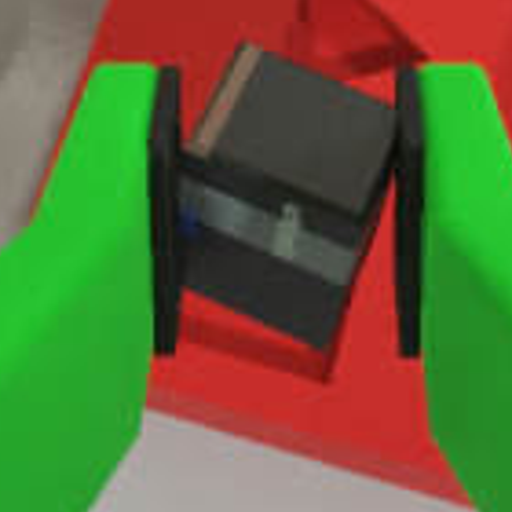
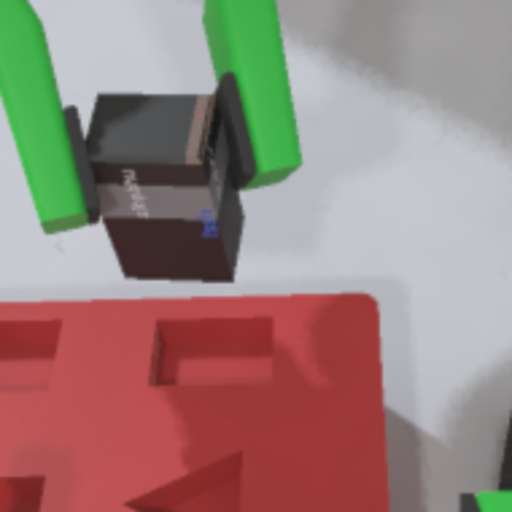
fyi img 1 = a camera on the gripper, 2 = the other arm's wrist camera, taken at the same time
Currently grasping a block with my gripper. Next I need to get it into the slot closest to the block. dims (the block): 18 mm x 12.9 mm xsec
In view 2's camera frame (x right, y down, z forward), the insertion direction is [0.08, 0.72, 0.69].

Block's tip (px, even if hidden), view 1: x=270, y=266
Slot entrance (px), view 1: x=260, y=290
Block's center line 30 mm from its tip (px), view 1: x=299, y=135
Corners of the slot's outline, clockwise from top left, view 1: x=196, y=200, x=365, y=249, x=328, y=385, x=154, y=332
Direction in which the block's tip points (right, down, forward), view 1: [-0.10, 0.61, 0.79]
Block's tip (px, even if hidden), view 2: x=186, y=250
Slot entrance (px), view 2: x=212, y=350
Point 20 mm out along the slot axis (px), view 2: x=201, y=265
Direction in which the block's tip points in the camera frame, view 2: [0.15, 0.54, 0.83]
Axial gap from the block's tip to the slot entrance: 22.3 mm
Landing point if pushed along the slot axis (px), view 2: x=199, y=346
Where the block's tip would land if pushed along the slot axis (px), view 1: x=276, y=306

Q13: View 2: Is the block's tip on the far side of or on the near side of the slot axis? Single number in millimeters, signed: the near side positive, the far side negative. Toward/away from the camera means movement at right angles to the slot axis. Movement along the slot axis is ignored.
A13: -1.5

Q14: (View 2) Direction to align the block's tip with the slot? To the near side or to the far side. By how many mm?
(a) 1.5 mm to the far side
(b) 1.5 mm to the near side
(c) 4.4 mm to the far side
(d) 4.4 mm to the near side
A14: b

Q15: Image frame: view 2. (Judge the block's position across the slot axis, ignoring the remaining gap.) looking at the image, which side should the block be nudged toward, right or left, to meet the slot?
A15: right

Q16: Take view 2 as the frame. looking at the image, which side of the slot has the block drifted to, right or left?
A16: left

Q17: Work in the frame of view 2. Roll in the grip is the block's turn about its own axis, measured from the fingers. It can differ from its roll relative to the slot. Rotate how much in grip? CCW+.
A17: +23°

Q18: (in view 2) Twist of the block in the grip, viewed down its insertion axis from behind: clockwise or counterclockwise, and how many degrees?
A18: Clockwise 23°

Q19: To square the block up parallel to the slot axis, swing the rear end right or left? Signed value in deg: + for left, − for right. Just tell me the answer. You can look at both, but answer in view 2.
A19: -5

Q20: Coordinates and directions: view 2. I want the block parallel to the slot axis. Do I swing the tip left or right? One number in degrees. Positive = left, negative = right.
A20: +5

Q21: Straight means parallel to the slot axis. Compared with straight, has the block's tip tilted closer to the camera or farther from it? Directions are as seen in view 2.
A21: Farther from the camera.

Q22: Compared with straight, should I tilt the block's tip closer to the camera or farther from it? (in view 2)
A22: Closer to the camera.

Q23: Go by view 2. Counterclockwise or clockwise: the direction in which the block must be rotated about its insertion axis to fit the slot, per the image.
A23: counterclockwise

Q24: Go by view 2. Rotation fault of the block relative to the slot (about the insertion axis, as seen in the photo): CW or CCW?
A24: CW
